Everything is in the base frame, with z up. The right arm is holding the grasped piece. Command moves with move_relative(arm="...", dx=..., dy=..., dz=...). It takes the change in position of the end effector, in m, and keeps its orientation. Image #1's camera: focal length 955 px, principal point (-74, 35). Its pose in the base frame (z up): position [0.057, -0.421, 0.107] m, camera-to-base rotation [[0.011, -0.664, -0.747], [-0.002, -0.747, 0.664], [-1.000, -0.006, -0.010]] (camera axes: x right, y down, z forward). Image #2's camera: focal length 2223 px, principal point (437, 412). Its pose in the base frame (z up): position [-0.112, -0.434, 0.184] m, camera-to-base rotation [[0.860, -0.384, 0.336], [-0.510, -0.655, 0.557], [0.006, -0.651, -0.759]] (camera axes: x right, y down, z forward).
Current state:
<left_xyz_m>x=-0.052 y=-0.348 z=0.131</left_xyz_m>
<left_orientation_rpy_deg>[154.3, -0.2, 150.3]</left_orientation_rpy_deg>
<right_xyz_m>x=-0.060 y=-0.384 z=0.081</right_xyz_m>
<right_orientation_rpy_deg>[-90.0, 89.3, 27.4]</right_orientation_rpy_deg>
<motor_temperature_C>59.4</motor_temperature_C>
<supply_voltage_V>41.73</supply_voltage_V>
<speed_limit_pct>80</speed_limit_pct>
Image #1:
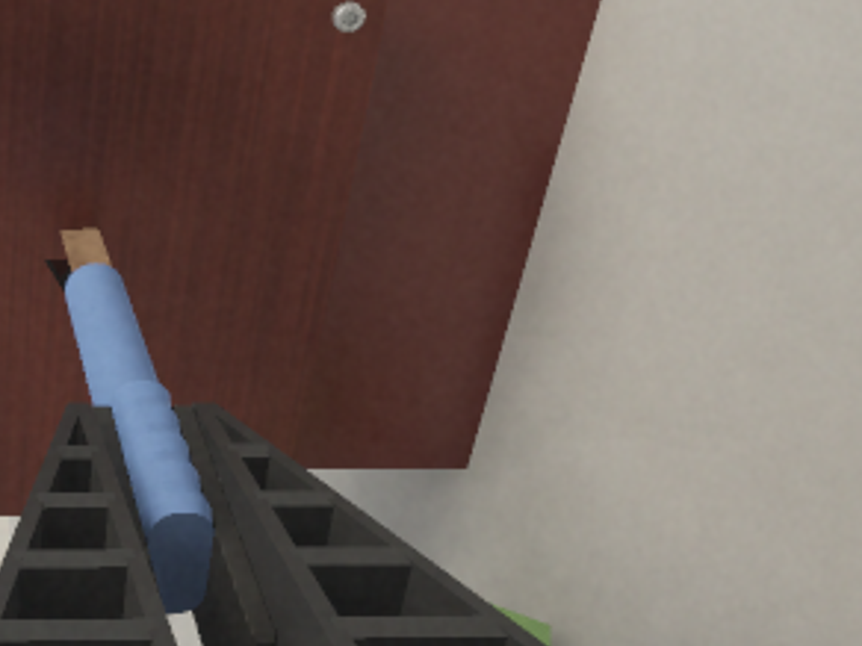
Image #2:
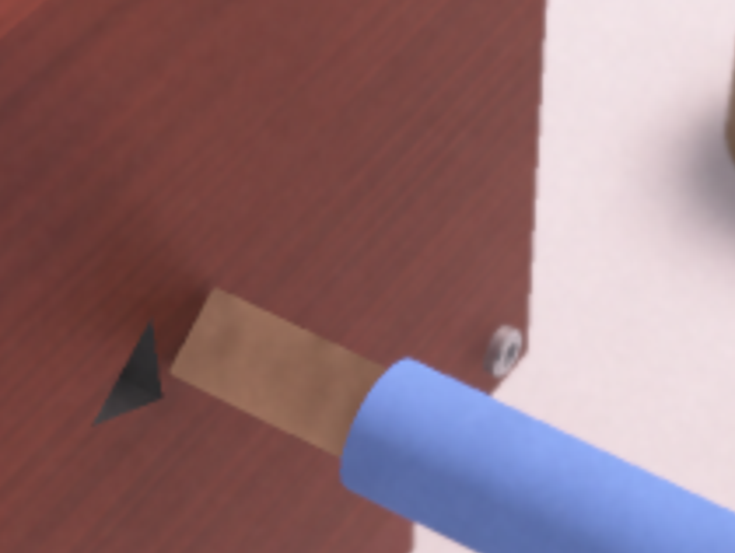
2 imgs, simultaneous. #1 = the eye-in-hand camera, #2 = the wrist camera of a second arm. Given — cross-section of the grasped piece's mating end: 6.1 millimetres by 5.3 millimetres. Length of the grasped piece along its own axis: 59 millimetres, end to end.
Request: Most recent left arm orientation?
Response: [154.3, -0.2, 150.3]

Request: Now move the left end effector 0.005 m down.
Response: move_relative(arm="left", dx=0.000, dy=0.000, dz=-0.005)
